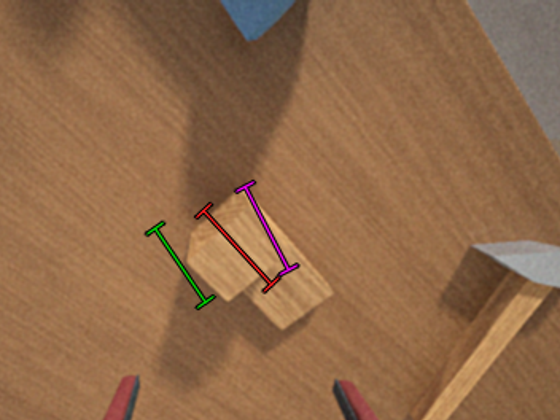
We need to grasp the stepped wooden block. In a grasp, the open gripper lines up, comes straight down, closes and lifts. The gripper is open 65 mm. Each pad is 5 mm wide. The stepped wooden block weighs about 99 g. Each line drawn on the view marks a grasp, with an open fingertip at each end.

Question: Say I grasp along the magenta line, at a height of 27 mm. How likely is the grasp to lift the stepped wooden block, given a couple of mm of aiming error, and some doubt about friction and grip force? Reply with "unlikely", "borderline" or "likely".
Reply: likely
